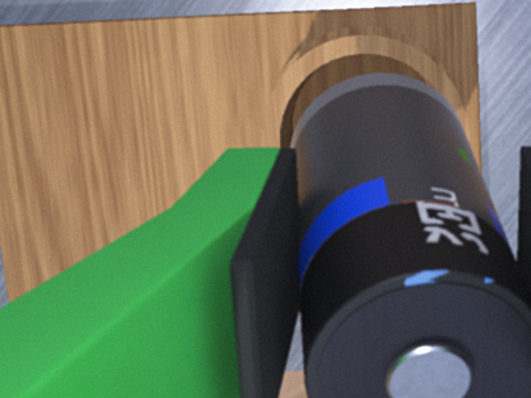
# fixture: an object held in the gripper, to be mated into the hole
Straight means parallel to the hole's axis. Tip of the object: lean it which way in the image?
Right

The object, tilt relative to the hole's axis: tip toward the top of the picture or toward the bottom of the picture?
up

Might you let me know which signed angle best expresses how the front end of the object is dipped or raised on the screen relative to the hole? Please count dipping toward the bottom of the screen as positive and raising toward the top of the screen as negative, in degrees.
-21°
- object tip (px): (378, 153)
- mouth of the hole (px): (365, 141)
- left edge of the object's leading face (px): (290, 158)
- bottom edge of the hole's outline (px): (366, 225)
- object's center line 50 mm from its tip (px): (428, 374)
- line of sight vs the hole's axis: 6 degrees
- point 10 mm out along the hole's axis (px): (366, 147)
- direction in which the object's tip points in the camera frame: [-0.13, -0.54, 0.83]

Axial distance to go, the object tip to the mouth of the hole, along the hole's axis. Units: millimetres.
Hard to tell when looking along the axis: roughly 9 to 26 mm. A side view would help.
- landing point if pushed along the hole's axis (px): (376, 141)
